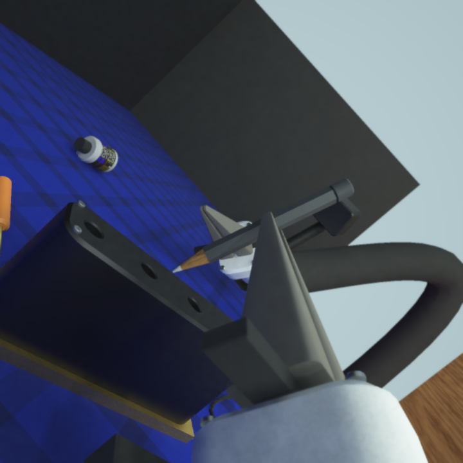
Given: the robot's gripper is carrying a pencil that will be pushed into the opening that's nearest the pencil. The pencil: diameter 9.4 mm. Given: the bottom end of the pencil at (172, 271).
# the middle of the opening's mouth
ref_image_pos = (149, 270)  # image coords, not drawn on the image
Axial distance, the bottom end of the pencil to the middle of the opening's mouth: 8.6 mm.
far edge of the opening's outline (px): (151, 268)
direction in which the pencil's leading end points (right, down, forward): [-0.90, 0.44, 0.01]
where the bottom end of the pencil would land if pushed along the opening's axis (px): (160, 282)

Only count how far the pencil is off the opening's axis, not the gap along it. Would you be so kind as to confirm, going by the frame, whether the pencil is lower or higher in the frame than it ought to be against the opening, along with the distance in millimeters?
Lower, 8.6 mm

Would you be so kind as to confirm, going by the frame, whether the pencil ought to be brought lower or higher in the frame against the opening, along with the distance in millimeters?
Higher, 8.6 mm

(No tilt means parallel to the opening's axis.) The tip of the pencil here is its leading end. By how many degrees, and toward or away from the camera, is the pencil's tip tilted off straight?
5.4 degrees, toward the camera.

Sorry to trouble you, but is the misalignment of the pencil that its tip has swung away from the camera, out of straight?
No

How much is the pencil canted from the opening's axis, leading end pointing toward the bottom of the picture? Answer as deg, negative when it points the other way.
-16.0

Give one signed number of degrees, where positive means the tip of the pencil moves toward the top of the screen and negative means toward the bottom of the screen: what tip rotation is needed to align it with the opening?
-16.0
